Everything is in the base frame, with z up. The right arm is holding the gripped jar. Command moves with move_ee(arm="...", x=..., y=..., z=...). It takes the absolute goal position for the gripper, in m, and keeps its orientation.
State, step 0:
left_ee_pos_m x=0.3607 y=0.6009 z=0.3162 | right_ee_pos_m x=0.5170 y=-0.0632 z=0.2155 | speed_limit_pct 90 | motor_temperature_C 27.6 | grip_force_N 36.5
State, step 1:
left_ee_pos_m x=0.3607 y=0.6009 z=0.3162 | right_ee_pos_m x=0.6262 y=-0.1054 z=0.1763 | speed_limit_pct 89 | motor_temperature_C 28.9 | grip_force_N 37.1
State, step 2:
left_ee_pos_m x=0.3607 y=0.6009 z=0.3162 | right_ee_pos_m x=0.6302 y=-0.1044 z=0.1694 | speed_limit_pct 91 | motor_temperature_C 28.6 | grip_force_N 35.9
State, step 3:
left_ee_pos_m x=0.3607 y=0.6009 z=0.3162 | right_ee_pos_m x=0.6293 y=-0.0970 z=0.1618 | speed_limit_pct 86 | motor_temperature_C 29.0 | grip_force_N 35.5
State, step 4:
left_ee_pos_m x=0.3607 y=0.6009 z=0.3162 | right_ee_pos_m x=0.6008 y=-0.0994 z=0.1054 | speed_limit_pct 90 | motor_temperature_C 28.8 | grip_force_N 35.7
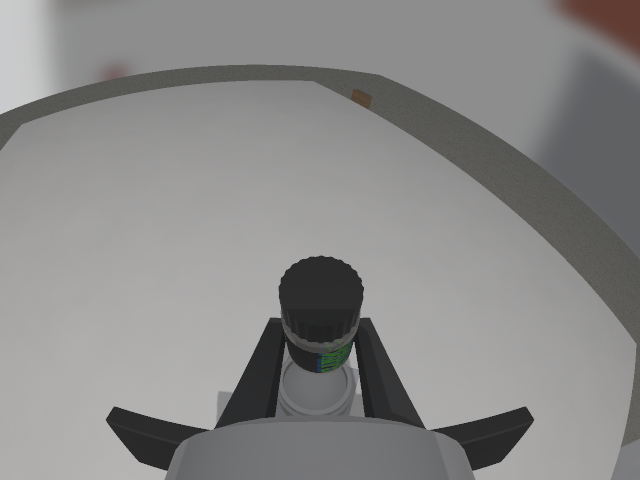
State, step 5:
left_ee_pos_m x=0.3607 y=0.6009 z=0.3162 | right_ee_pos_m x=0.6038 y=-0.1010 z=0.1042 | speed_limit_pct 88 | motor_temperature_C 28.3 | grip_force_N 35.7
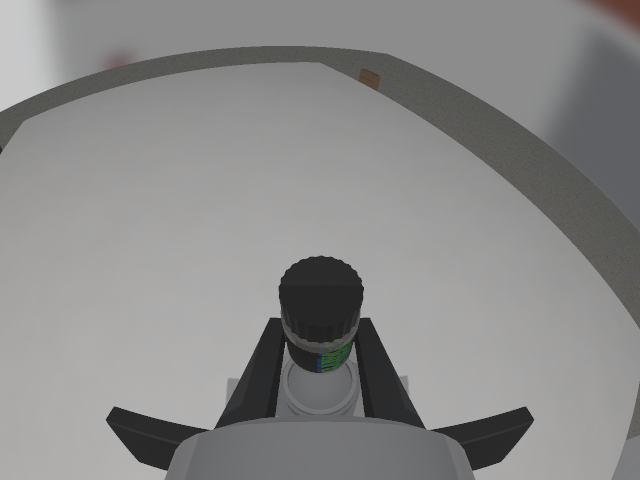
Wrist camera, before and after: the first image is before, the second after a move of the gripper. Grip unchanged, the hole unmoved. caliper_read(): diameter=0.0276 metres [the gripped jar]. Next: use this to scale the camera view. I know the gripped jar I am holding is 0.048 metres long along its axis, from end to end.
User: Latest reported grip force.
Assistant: 35.7 N
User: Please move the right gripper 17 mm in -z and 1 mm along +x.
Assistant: move_ee(arm="right", x=0.6048, y=-0.1010, z=0.0872)
